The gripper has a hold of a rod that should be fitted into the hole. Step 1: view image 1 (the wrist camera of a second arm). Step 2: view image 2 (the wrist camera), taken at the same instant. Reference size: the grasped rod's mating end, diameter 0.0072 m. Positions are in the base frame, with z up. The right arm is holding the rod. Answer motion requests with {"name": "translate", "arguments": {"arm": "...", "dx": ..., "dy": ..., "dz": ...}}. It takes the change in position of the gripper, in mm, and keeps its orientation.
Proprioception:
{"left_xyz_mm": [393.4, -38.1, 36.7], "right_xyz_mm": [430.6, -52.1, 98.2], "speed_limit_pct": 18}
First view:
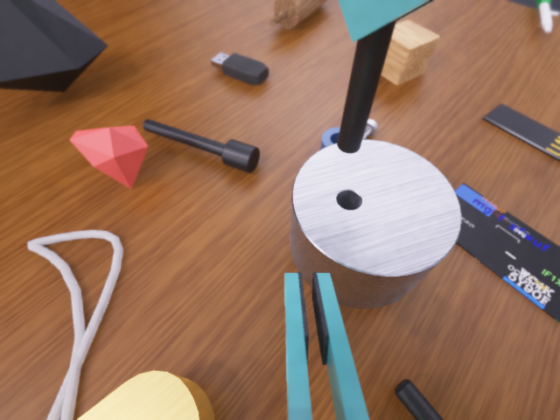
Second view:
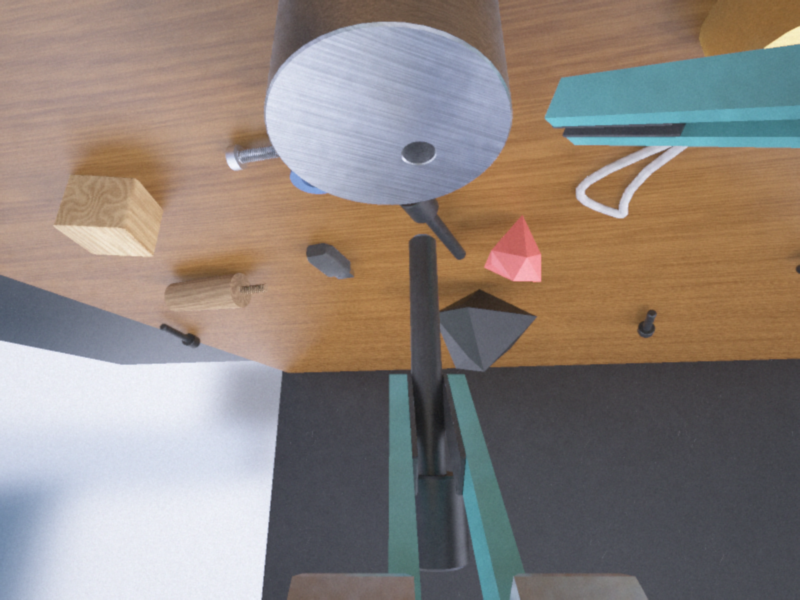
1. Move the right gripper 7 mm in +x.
{"name": "translate", "arguments": {"arm": "right", "dx": 7.0, "dy": 0.0, "dz": 0.0}}
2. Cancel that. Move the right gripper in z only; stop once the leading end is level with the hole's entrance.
{"name": "translate", "arguments": {"arm": "right", "dx": 0.0, "dy": 0.0, "dz": -22.7}}
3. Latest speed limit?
18%
